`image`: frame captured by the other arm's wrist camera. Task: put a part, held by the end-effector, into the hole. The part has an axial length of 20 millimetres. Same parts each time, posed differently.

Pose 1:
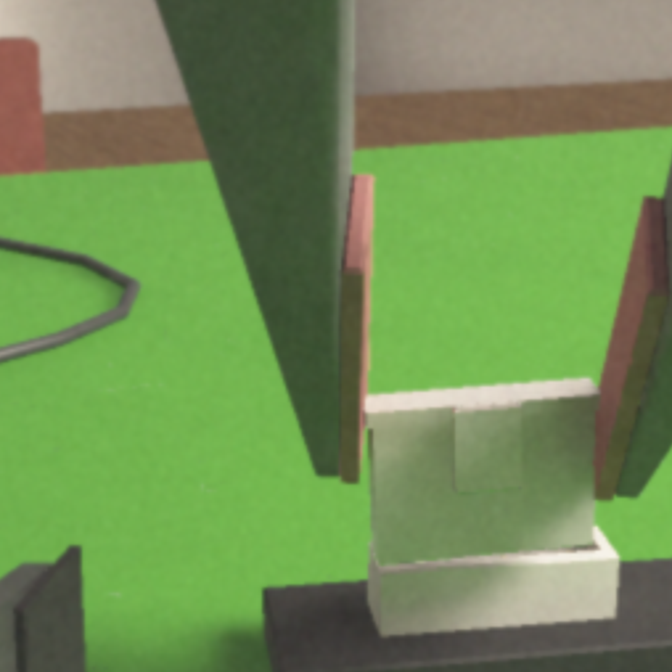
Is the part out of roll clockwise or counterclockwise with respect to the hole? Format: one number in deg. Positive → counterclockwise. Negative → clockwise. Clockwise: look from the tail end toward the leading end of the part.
-2
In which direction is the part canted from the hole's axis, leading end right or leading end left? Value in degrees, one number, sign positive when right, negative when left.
3
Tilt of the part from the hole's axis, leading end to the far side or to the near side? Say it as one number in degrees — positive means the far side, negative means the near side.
0
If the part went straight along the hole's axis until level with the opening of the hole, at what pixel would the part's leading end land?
[481, 578]
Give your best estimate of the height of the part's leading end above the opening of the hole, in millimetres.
4.3 mm

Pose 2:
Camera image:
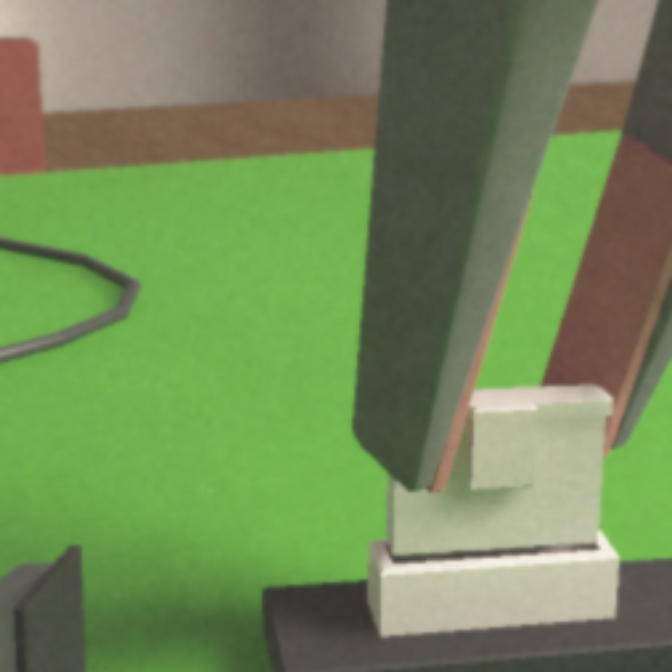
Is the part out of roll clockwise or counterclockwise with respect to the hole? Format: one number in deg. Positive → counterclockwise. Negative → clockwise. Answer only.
0
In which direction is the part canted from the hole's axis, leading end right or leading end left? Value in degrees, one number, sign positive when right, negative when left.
0
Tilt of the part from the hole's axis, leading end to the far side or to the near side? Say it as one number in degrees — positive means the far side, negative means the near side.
0
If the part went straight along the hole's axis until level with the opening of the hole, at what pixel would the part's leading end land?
[491, 547]
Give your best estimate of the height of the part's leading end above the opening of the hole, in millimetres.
0.9 mm

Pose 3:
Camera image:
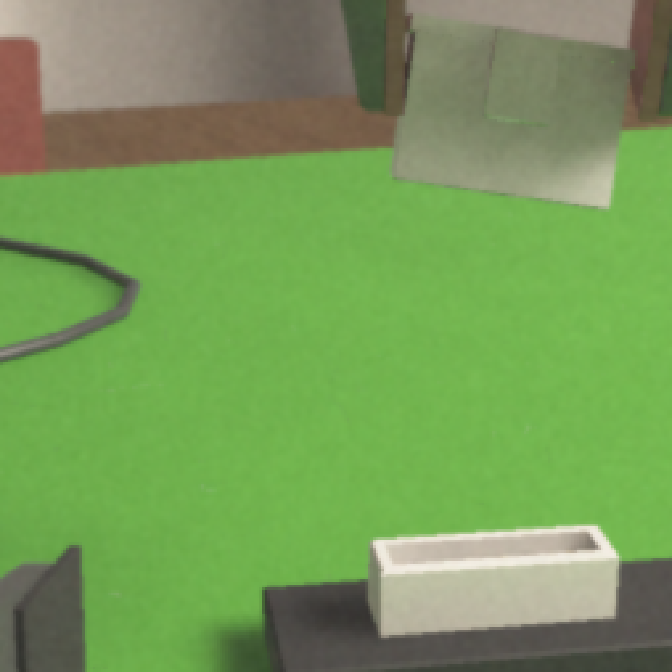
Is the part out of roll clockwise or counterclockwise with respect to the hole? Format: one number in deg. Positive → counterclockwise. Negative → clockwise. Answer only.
-3
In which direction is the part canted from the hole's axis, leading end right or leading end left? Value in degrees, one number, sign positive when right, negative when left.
-6
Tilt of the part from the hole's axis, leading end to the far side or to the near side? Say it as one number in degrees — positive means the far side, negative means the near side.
-11
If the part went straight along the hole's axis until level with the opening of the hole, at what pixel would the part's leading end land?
[486, 531]
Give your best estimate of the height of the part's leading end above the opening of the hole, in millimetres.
45.7 mm

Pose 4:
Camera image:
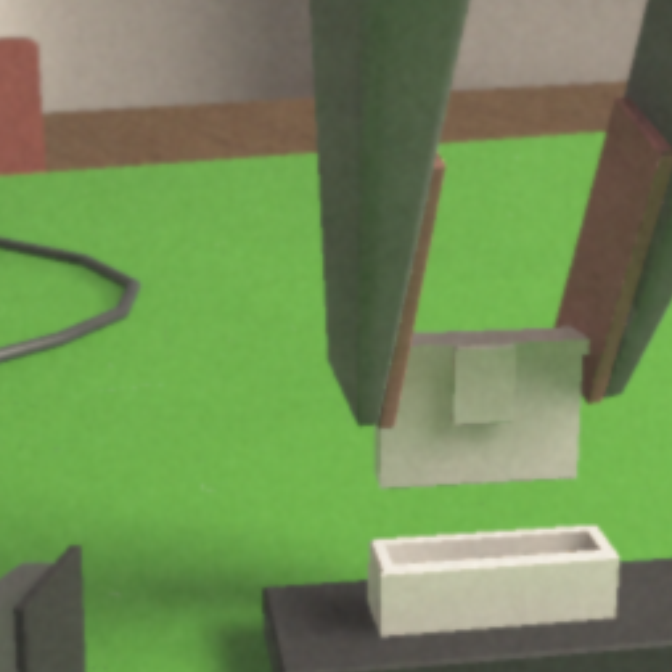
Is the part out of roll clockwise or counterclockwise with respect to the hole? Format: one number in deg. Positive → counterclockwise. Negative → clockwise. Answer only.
-1
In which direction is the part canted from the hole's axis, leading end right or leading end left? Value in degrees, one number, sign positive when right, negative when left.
0
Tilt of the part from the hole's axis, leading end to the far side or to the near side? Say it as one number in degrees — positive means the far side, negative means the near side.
0
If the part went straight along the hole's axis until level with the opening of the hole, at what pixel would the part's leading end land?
[474, 512]
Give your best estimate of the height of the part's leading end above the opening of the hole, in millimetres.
5.3 mm

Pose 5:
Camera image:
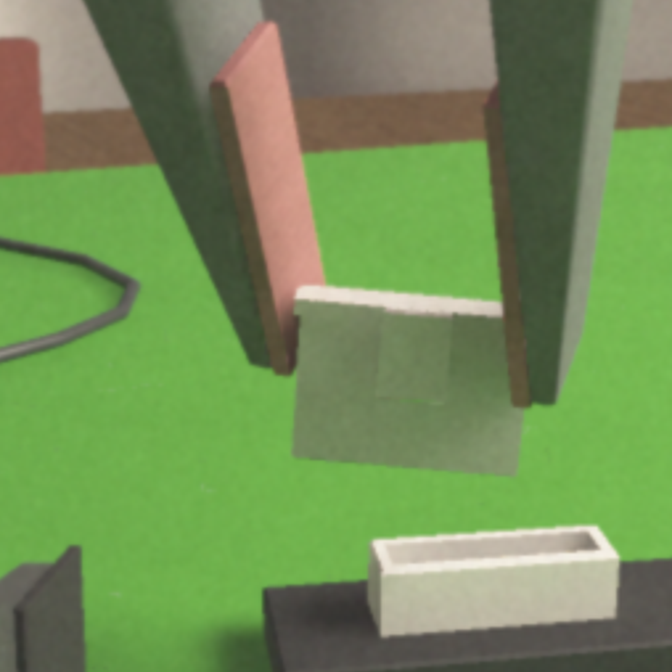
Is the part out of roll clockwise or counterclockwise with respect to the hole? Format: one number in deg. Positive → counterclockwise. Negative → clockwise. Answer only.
-12
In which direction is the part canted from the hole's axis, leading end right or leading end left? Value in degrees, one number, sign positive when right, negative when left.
-4
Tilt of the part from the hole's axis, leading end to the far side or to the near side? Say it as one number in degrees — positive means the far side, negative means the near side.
0
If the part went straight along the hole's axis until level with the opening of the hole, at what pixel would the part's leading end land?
[402, 579]
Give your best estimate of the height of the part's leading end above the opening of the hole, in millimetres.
15.9 mm

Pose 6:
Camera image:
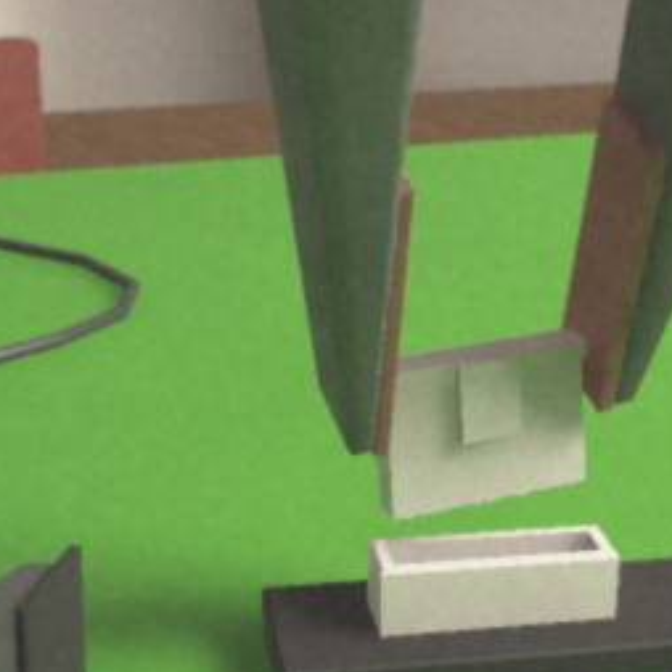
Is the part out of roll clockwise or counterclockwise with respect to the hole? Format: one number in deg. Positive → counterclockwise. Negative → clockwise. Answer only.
9
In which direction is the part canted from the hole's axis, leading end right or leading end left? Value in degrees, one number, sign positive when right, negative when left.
5
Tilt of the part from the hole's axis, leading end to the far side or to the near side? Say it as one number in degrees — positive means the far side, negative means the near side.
1
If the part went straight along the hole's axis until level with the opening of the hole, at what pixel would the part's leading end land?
[482, 532]
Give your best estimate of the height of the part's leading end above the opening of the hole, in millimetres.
5.5 mm

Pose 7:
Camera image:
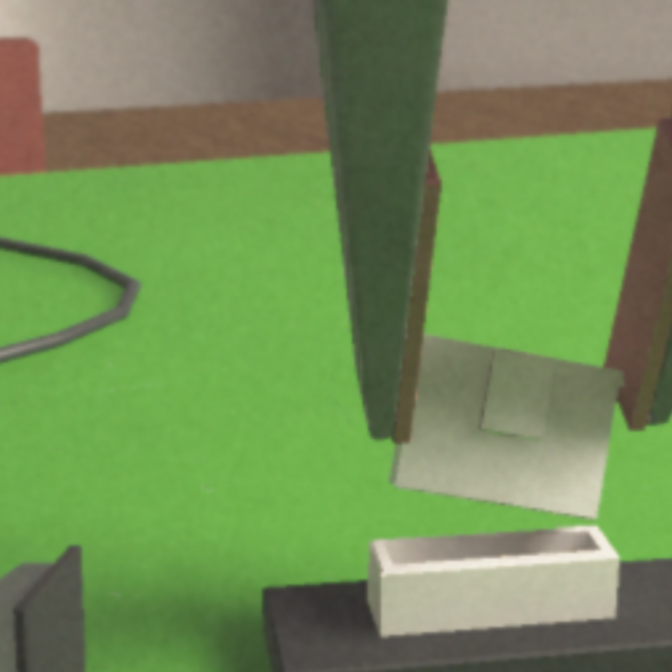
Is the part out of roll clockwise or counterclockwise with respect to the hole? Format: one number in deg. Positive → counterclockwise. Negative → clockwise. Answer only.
-3
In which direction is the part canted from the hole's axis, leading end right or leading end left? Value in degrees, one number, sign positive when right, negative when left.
-8
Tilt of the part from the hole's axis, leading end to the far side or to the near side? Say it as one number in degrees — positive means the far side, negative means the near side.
-20
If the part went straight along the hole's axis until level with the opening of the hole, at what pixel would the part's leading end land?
[490, 539]
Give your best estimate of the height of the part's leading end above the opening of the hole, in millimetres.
5.4 mm

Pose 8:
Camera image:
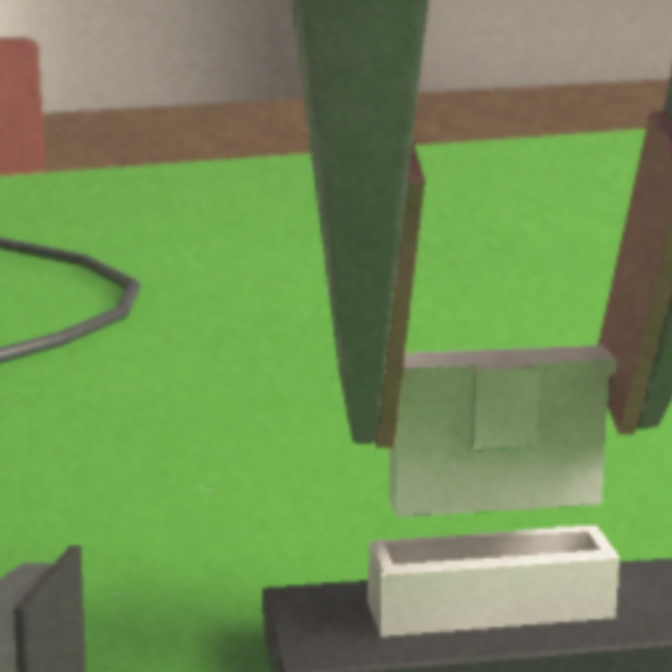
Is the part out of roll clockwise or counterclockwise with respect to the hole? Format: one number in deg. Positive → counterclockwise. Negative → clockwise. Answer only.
0
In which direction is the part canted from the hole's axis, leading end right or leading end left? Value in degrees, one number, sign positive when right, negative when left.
0
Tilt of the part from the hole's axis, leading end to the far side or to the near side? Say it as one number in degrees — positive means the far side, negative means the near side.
0
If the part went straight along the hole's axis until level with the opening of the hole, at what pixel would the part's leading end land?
[493, 547]
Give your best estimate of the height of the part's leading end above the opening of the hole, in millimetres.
6.2 mm
